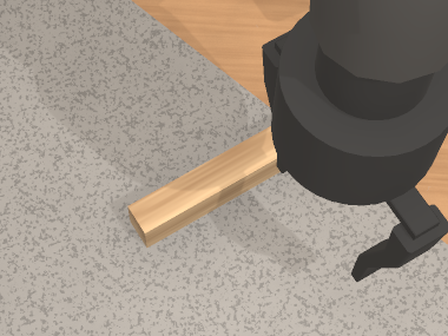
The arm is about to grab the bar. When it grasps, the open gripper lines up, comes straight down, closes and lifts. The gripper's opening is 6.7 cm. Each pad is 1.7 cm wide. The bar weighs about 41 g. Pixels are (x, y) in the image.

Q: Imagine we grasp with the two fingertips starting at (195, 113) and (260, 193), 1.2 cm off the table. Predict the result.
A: It's held firmly, and lifts cleanly.
